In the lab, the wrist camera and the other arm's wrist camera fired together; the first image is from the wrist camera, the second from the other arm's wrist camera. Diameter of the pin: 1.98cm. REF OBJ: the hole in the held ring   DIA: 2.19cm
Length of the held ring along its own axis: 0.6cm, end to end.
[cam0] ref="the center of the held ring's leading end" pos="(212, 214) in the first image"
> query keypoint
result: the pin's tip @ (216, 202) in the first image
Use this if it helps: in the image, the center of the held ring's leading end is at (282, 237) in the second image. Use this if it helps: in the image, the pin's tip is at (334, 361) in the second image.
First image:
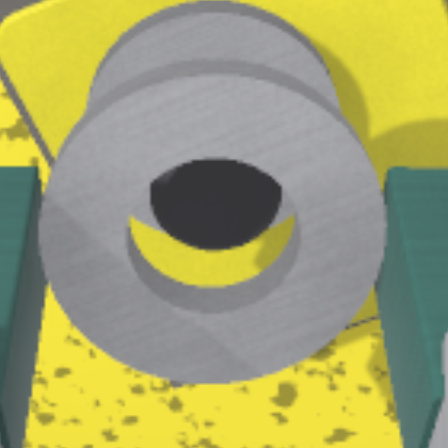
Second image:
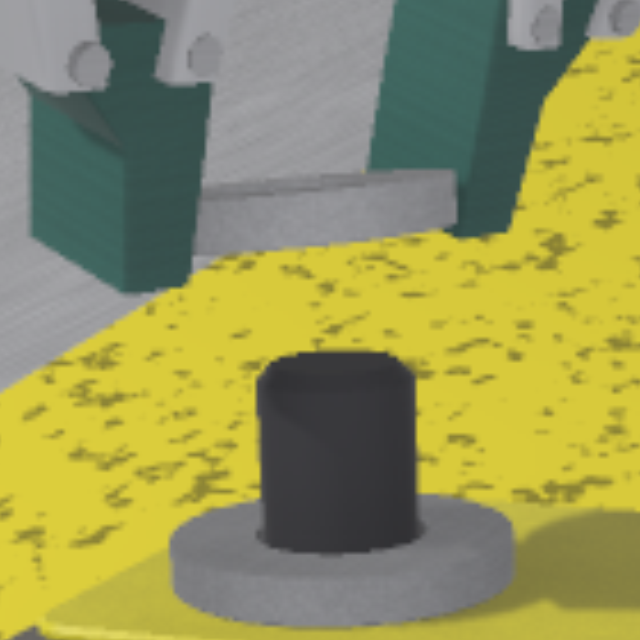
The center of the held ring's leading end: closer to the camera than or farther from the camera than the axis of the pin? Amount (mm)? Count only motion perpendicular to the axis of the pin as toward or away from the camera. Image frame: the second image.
farther, 5 mm
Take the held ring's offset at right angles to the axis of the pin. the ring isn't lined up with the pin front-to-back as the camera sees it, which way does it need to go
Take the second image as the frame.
forward, toward the camera
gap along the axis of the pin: 15 mm
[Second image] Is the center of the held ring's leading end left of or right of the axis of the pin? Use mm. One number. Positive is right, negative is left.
-6
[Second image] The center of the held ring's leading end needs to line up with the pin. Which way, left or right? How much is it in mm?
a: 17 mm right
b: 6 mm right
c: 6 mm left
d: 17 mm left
b
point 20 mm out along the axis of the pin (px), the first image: (219, 287)
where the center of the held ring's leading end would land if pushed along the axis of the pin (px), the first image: (210, 157)
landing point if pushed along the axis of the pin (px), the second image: (287, 355)
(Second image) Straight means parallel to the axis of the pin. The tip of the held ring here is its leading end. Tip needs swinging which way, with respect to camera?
Away from the camera.
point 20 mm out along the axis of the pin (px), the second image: (327, 196)
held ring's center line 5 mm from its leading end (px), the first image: (213, 233)
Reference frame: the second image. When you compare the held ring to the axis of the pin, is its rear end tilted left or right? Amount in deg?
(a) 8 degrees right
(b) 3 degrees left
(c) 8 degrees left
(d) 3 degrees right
b
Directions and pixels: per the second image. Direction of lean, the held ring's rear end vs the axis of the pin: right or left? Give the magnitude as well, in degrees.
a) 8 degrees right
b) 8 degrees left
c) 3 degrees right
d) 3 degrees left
d
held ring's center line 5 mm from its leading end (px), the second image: (277, 196)
